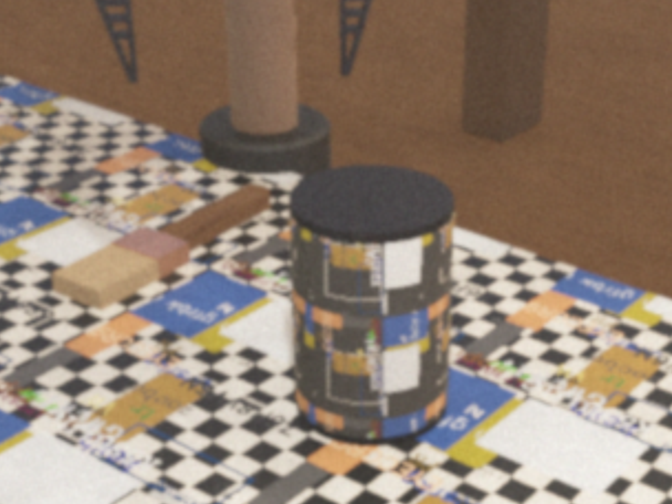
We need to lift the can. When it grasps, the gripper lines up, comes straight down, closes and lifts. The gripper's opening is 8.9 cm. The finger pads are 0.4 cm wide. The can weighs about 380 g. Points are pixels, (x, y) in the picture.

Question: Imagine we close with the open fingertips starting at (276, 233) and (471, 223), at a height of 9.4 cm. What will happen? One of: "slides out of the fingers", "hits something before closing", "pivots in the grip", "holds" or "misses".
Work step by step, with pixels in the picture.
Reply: Way in: clear.
The fingers overlap it by 1.6 cm from their tips.
Width at the pads: 7.3 cm
Once gripped, the pads press on it head-on.
Weight: about 380 g
Center of mass: (371, 305), 0.1 cm horizontally from the middle of where it's gripped
The pads can hold that.
Answer: holds
